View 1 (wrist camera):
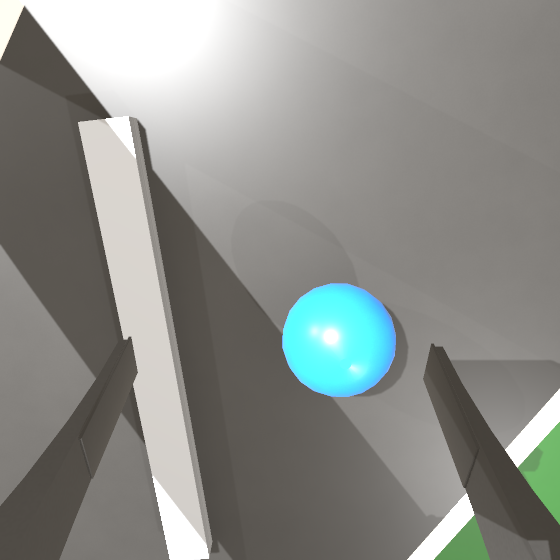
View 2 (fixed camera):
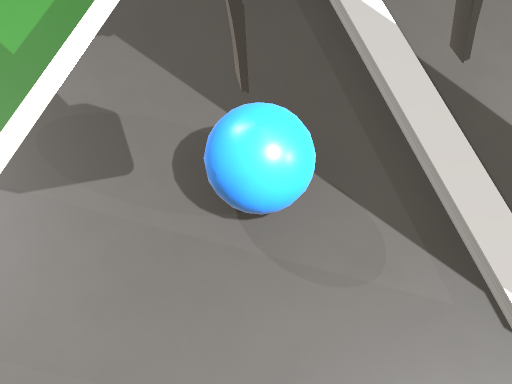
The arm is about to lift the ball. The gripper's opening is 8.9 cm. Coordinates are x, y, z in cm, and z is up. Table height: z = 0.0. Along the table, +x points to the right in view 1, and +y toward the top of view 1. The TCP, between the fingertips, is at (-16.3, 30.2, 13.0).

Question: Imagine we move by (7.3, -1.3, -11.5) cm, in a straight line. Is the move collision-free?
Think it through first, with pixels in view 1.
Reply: Path of the gripper's tip: (280, 358) to (413, 291)
Height above the table: 13.0 cm to 1.5 cm
After 10.3 cm, a finger hits the ball at (302, 311).
Answer: No.
